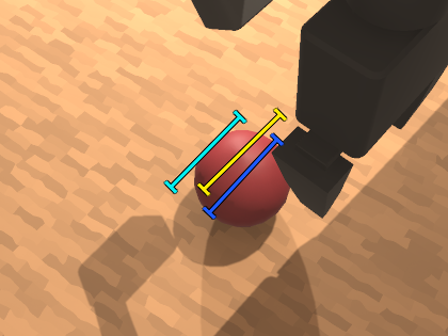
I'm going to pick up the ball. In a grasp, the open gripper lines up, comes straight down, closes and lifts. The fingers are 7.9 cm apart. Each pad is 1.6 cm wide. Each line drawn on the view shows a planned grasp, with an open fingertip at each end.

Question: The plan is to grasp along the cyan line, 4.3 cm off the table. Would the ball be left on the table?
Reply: Yes
